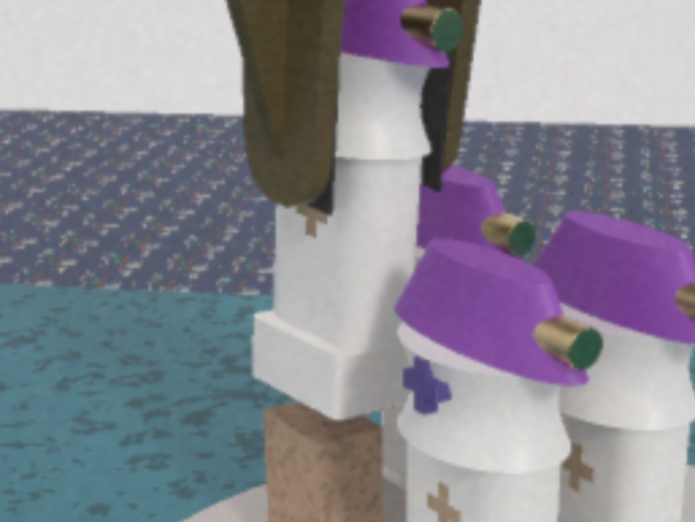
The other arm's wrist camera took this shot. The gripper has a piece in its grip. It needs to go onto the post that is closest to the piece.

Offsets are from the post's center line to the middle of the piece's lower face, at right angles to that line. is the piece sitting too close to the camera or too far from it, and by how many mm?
too close to the camera, 4.0 mm
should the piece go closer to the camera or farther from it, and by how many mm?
farther from the camera, 4.0 mm
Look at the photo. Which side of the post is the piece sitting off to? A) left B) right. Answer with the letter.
B
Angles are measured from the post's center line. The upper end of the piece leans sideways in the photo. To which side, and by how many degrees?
Right, 3.3°
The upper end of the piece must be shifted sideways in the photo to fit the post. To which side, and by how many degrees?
Left, 3.3°
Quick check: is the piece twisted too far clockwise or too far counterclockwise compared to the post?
counterclockwise
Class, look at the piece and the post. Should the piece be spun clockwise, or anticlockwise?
clockwise
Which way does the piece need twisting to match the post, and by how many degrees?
Clockwise, 5.1°
